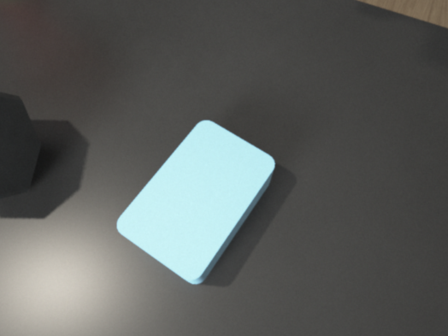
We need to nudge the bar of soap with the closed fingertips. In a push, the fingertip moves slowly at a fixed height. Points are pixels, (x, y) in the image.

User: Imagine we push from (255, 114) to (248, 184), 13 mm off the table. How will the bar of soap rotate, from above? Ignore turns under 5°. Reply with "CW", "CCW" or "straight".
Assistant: CW
